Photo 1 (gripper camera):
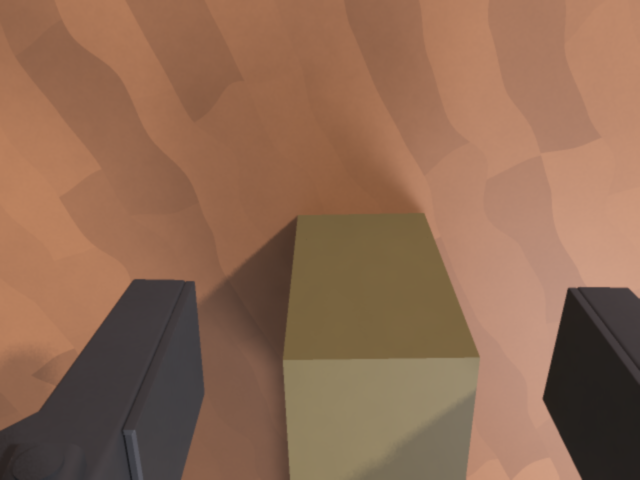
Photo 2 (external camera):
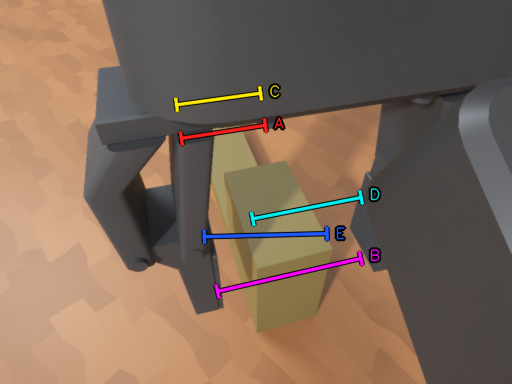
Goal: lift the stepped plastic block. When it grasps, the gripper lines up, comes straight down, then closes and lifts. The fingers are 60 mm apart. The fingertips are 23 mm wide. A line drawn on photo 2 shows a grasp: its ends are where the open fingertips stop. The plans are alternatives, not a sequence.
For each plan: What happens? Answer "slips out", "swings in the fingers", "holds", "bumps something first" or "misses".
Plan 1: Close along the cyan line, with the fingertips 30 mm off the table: bumps something first
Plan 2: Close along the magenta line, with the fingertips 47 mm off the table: holds
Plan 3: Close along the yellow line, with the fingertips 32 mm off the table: misses
